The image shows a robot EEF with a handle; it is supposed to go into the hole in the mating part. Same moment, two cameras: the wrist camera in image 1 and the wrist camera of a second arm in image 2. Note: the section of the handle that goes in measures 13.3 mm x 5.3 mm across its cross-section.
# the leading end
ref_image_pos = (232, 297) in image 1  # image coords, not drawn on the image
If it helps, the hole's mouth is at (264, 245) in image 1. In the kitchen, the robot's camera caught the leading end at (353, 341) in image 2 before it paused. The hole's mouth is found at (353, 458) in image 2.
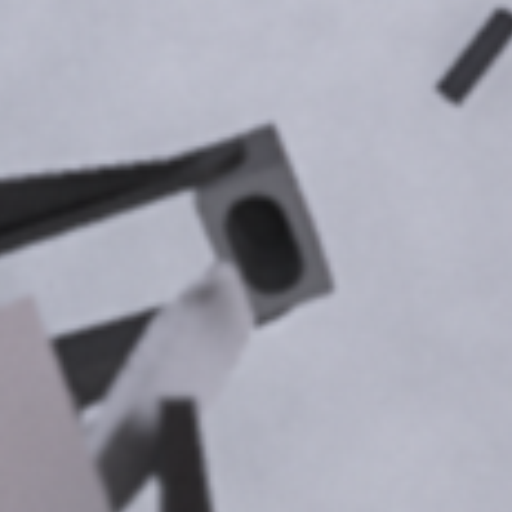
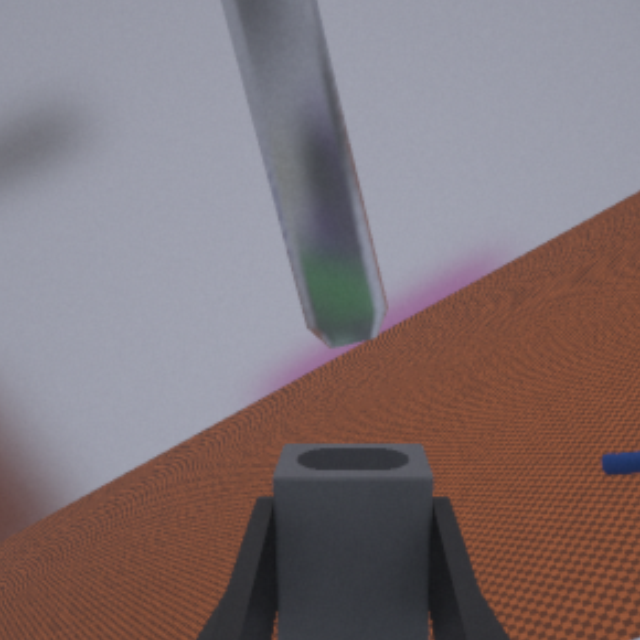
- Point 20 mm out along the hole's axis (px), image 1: (269, 279)
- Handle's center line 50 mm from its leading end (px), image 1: (198, 343)
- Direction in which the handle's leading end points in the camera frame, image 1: [0.19, 0.03, 0.98]
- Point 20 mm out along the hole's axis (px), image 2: (353, 346)
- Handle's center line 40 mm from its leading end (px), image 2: (288, 77)
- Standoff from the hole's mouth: 21.9 mm
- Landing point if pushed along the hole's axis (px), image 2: (353, 472)
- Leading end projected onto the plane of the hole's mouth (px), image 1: (229, 258)
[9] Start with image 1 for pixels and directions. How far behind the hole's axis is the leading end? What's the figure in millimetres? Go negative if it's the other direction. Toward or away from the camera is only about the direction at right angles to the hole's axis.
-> 1.8
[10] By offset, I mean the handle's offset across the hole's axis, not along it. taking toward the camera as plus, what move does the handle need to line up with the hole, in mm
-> +1.8 mm
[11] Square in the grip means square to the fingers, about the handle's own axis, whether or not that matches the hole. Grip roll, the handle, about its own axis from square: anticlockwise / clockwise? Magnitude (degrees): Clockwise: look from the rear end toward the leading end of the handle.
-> Anticlockwise, 20 degrees
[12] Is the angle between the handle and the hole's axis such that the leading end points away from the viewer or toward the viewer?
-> Away
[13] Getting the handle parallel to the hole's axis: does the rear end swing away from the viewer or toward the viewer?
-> Away
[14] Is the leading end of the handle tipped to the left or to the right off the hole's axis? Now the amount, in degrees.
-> Right, 5 degrees
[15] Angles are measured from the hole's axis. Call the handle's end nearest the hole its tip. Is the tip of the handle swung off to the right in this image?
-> Yes.
